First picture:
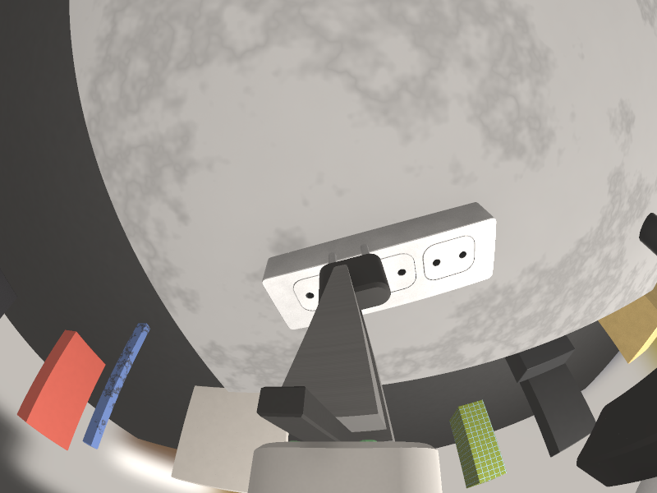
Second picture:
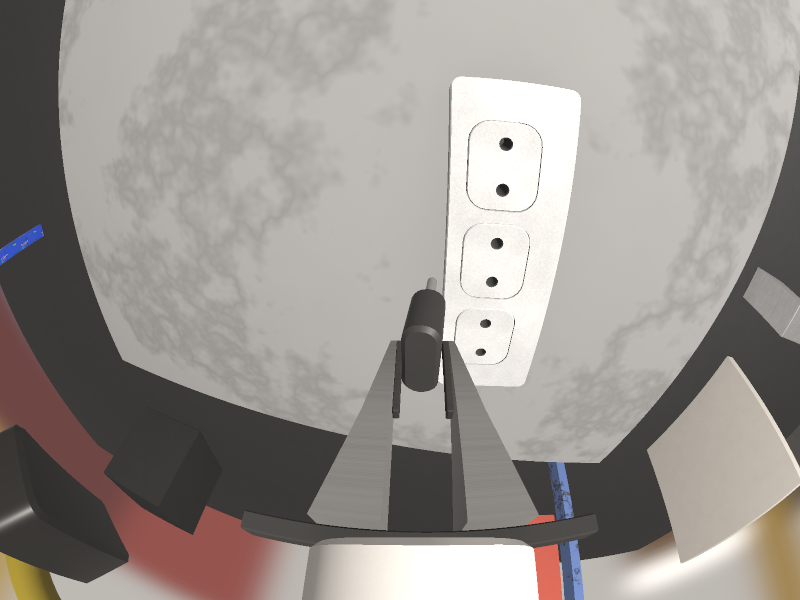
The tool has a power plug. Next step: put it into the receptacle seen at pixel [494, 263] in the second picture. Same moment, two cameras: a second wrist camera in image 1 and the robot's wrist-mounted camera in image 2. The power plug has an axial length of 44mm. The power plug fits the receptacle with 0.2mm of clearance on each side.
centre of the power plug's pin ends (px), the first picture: [348, 251]
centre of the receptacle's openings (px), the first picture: [387, 276]
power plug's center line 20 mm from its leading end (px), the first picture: [350, 270]
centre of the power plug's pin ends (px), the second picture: [431, 298]
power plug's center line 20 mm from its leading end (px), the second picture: [427, 324]
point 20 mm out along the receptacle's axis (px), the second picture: [501, 286]
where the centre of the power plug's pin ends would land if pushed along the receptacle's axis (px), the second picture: [431, 296]
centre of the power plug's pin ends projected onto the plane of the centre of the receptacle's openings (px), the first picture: [347, 249]
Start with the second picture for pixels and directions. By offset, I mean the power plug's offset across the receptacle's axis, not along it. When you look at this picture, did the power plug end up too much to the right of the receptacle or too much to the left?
left
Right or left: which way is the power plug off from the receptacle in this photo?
It's off to the left.
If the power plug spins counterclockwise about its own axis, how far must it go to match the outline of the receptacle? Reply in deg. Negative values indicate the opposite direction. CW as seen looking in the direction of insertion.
0
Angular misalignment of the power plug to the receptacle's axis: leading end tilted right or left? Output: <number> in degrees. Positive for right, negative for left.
3
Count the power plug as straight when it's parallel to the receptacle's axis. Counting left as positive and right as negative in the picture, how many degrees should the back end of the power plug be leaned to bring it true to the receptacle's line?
-3°
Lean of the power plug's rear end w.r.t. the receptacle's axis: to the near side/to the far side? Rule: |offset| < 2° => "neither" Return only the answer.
neither
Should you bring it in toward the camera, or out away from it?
In toward the camera
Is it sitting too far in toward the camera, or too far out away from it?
Too far out away from it
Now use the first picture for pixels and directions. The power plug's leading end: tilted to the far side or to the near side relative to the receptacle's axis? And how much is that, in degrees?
3° to the far side
